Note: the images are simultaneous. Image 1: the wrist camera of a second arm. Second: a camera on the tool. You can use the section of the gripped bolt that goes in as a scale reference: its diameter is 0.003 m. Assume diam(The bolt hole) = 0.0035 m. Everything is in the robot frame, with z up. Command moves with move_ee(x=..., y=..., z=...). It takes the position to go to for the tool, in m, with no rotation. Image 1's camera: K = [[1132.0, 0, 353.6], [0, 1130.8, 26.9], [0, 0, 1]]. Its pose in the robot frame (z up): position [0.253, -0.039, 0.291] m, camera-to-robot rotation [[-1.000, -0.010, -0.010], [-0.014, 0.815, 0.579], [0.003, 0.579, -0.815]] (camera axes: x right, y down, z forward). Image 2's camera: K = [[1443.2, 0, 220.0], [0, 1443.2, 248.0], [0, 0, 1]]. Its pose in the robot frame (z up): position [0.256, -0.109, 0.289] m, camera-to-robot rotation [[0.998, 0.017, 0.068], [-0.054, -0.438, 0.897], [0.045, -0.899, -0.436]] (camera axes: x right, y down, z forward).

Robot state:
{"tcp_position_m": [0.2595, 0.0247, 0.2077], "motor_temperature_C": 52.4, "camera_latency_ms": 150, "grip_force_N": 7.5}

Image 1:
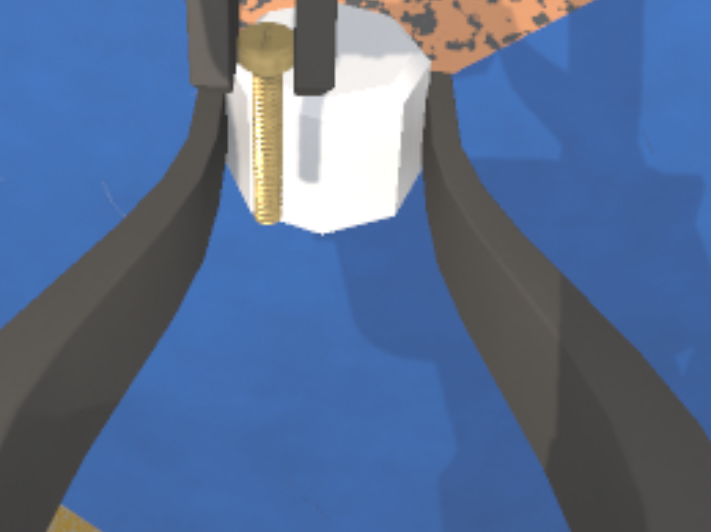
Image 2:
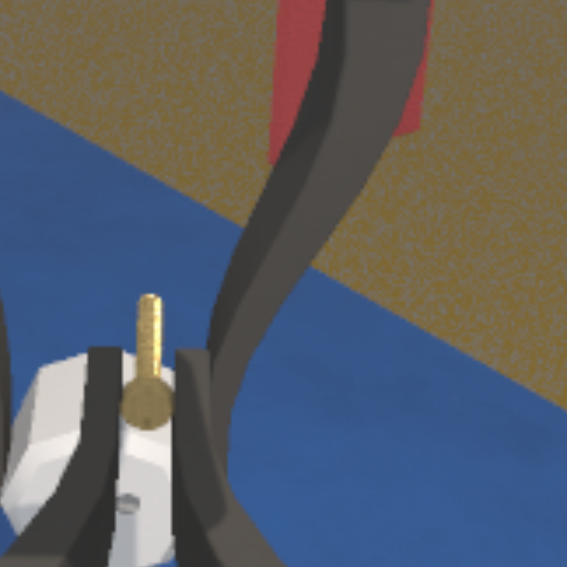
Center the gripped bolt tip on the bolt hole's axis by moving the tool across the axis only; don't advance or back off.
move_ee(x=0.2573, y=0.0264, z=0.1769)
